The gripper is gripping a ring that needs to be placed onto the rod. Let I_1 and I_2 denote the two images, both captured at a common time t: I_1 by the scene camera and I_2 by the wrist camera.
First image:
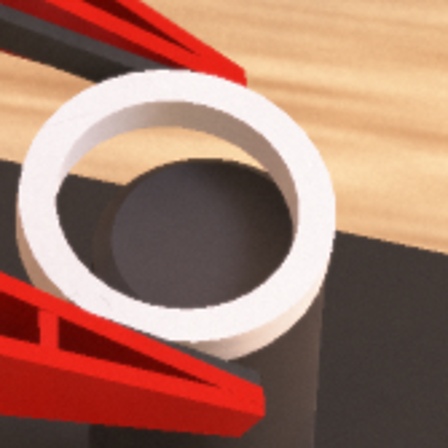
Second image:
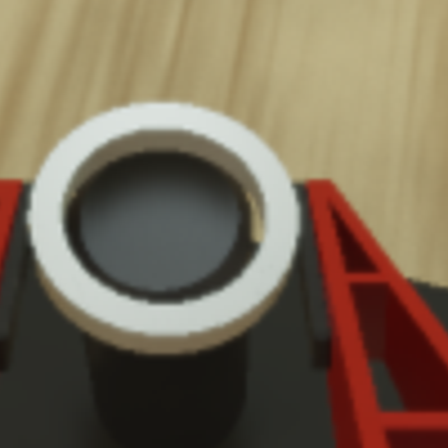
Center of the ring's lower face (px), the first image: (172, 230)
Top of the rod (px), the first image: (209, 241)
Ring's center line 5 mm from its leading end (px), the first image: (177, 204)
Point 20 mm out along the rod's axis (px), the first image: (213, 126)
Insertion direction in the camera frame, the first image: [0.03, 0.67, 0.74]
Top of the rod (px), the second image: (159, 216)
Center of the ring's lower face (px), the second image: (162, 233)
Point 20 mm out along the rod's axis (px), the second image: (154, 136)
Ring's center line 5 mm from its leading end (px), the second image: (164, 212)
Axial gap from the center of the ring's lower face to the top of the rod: 3 mm
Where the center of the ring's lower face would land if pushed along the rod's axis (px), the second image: (163, 244)
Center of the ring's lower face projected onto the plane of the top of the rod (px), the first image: (172, 245)
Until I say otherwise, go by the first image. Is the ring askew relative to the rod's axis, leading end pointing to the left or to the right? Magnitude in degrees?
4.6 degrees left
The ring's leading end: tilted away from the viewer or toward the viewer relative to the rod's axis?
Away
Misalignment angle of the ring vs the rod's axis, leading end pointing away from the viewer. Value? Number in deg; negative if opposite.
3.3
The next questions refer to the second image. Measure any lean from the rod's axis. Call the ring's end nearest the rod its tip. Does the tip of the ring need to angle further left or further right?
Further right
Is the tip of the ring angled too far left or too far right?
Too far left
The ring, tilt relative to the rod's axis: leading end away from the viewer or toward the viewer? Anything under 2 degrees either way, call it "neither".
Toward
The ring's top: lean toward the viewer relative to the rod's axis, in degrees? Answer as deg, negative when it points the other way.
-4.1
